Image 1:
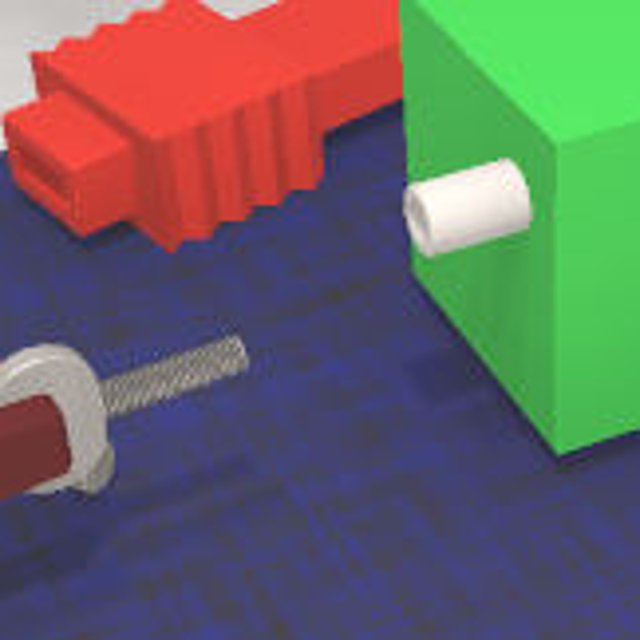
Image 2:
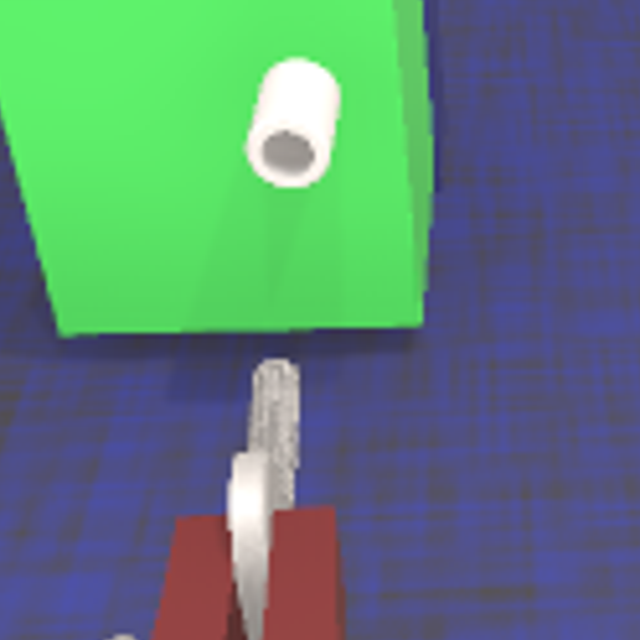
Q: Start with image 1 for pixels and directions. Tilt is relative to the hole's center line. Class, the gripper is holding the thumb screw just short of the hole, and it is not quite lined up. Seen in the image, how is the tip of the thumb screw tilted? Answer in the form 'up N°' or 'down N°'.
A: up 3°
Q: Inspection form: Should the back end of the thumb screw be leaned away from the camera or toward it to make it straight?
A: The back end should be leaned 3° away from the camera.
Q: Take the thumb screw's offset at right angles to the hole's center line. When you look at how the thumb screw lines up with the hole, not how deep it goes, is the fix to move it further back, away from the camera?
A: No
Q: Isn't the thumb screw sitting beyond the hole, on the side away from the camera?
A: Yes
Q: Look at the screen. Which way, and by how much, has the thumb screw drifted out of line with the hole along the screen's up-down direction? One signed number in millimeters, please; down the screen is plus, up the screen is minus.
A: +9.7 mm
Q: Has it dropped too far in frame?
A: Yes
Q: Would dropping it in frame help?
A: No
